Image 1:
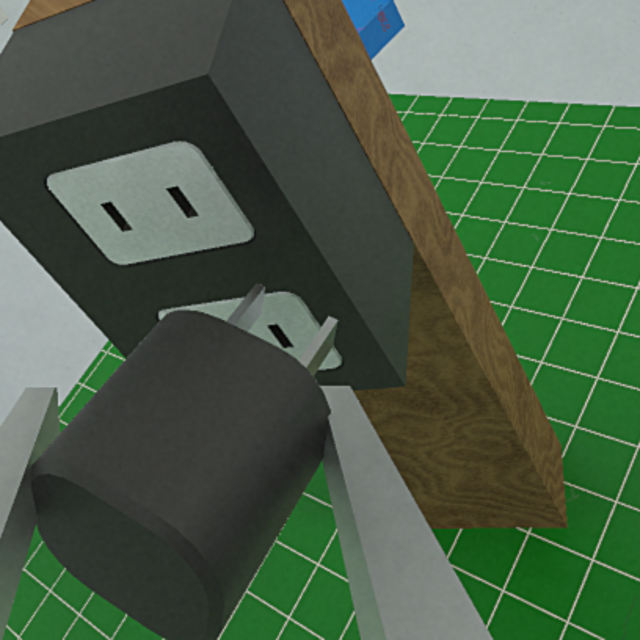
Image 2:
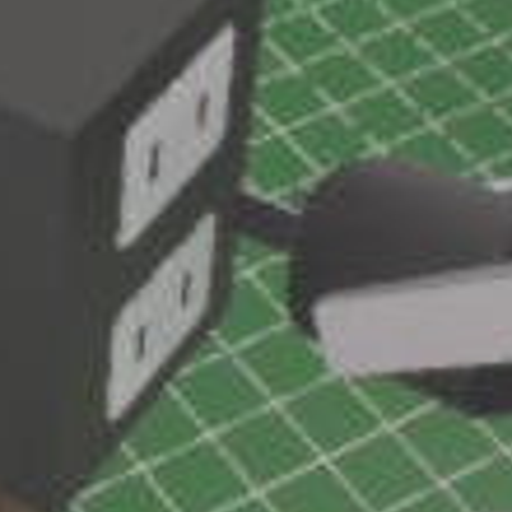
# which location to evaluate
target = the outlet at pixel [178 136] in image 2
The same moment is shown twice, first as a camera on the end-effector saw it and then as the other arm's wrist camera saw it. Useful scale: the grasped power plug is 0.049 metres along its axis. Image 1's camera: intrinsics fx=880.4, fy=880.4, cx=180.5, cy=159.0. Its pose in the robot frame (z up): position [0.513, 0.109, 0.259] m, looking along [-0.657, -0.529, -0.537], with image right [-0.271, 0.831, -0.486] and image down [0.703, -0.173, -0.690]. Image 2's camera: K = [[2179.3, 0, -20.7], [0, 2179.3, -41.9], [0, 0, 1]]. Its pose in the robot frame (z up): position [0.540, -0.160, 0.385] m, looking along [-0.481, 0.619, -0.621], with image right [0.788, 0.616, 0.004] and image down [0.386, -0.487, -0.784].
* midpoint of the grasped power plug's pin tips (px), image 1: [295, 313]
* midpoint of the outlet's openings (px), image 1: [149, 209]
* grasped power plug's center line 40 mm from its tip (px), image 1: [155, 506]
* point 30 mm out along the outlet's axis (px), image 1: [94, 370]
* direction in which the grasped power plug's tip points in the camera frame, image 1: [0.54, -0.50, 0.67]
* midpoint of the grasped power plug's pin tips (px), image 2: [262, 204]
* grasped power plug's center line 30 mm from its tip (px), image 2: [423, 274]
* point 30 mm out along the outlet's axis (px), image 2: [376, 227]
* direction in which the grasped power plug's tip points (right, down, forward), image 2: [-0.63, -0.23, 0.74]
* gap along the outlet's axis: 6 mm
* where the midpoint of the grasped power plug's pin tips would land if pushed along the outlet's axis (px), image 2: [225, 187]
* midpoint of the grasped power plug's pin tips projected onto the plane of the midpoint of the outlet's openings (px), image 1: [300, 282]
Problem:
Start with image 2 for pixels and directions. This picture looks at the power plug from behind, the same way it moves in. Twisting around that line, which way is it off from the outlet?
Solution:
Clockwise.
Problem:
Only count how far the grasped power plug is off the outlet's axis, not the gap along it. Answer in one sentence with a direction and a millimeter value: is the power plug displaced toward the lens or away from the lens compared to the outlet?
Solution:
It is displaced 28 mm away from the lens.
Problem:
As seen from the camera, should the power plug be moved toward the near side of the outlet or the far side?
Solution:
near
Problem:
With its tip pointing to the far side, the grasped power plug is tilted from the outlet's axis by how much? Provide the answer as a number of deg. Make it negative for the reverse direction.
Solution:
21
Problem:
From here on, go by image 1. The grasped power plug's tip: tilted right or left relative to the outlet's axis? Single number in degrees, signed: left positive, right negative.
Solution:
-21
